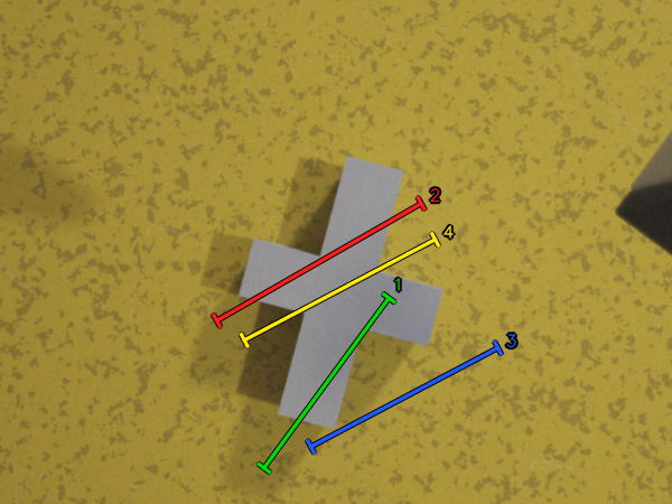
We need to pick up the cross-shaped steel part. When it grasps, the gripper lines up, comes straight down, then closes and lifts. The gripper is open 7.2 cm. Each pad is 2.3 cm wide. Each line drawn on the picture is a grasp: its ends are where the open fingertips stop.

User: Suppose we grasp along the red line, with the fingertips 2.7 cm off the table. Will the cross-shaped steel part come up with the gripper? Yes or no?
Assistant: No
